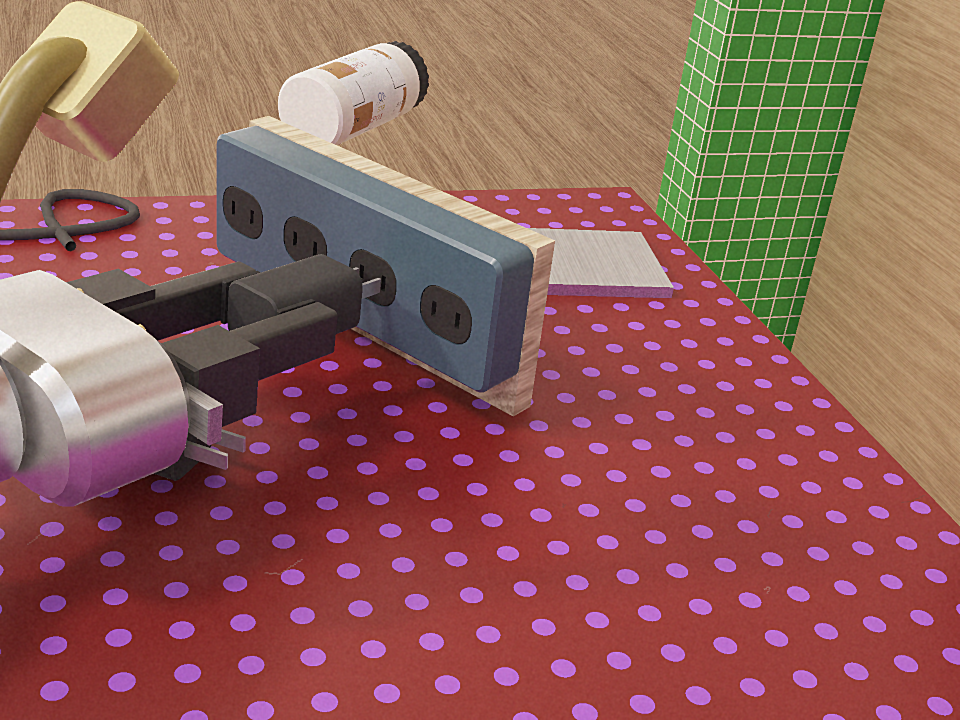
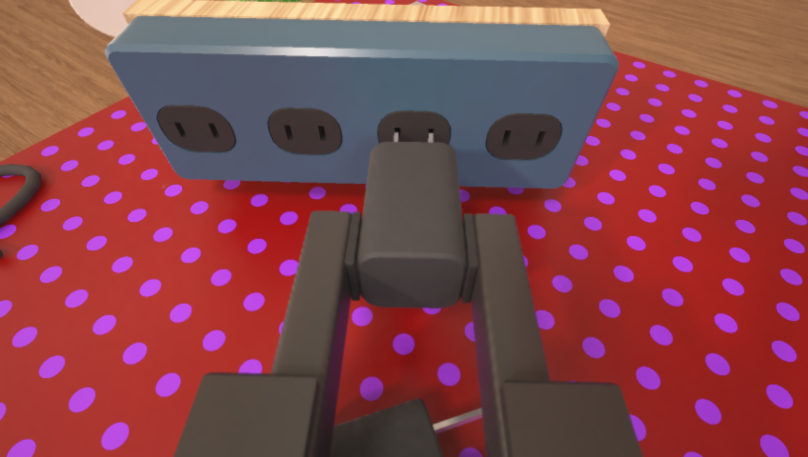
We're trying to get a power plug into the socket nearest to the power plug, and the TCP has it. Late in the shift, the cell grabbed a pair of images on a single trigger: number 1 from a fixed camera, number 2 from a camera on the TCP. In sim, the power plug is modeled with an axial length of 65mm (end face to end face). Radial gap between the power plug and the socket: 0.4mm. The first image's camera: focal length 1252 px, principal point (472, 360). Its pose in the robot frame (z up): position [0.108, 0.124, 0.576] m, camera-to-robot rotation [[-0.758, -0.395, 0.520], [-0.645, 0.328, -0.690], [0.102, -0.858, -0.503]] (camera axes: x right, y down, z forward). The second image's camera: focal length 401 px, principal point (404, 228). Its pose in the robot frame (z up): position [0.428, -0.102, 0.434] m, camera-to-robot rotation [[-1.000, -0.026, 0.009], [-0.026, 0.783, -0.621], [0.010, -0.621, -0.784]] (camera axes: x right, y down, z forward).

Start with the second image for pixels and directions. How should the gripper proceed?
Swing the power plug's rear end 3 degrees away from the viewer, pivoting on its tip. Then push it straight in.
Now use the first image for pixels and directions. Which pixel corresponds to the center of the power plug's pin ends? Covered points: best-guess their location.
(368, 279)
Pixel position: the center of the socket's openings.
(372, 278)
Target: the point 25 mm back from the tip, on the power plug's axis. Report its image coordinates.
(325, 294)
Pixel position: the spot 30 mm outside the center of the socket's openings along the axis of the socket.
(320, 299)
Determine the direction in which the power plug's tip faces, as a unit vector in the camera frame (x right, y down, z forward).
[0.64, -0.29, 0.71]
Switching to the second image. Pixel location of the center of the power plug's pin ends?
(413, 139)
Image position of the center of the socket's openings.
(414, 135)
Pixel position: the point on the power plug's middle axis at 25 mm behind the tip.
(412, 184)
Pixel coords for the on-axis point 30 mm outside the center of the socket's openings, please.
(413, 193)
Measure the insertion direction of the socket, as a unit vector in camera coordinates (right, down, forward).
[0.03, -0.78, 0.62]
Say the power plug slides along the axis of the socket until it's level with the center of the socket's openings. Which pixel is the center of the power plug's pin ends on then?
(413, 136)
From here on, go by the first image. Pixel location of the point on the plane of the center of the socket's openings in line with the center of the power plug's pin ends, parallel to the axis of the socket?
(371, 278)
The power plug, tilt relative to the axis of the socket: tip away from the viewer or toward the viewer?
Away
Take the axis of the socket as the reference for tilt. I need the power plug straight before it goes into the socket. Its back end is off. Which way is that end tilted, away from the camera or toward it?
Toward the camera.
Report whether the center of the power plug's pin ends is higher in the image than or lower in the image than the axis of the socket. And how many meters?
Lower, 0.0001 m
